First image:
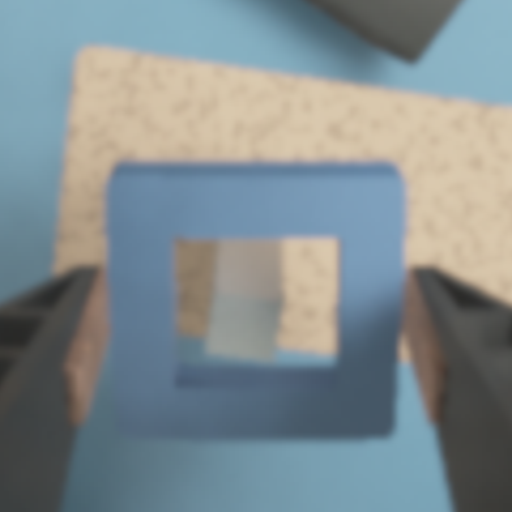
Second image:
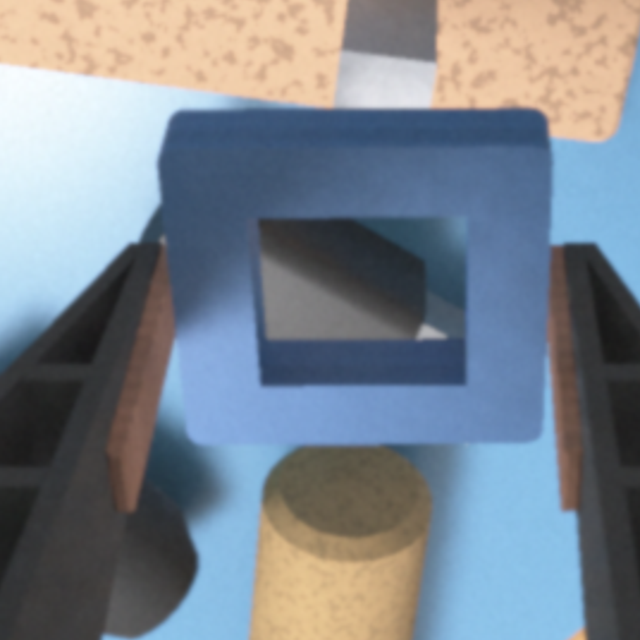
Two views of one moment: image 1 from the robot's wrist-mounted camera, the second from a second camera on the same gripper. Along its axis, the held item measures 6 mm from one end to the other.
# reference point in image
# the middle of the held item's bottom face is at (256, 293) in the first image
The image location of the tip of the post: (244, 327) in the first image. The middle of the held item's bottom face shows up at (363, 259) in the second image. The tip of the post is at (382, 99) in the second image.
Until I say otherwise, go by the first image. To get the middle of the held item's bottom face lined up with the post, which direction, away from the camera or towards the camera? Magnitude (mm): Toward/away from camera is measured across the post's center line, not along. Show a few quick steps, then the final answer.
The first image: leading end at (256, 293), post at (244, 327)
The second image: leading end at (363, 259), post at (382, 99)
Let g be the gap along the axis, d the offset away from the first image's camera, and s the offset to the right in the first image
s ≈ 1.1 mm
In the first image it looks -3.6 mm out along the axis: 0.48 g + 0.88 d - 0.01 s = -3.6
In the second image it looks 13.0 mm out along the axis: 0.48 g - 0.87 d + 0.06 s = 13.0
Solving: g = 9.8 mm, d = -9.4 mm
Final answer: Away, 9.4 mm

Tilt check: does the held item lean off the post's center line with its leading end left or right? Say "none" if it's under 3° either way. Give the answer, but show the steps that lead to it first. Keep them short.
Leading end at (256, 293)
10 mm back along its center line: (255, 335)
If it were straight, that would be at (255, 340)
The difference has a component of 0.4 px left
At about 10.47 px/mm, that's 0.4 / 10.47 = 0.0 mm
Its back end leans asin(0.0 / 10) = 0° that way
Final answer: none

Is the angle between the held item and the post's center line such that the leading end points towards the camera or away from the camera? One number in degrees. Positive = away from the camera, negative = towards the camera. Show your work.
If it were straight, the held item would be seen about 27° from end-on
It's seen about 23° from end-on
Its back end leans 27 - 23 = 4° towards the camera, so its leading end points away from the camera
Final answer: 4

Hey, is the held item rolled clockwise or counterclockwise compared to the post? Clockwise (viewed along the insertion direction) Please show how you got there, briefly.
Across its leading end, its midline runs from (116, 291) to (396, 292)
Matched to the post, that would run from (117, 272) to (393, 311)
So it's rolled about 9° counterclockwise
Final answer: Counterclockwise
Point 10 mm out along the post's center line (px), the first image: (243, 371)
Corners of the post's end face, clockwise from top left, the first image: (214, 292), (285, 301), (274, 361), (205, 352)
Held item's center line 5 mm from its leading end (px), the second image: (360, 298)
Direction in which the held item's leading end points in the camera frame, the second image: [-0.01, -0.49, 0.87]
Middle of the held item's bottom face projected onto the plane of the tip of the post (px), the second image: (369, 194)
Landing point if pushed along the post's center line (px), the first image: (256, 255)

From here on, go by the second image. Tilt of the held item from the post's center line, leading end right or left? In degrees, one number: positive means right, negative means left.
0
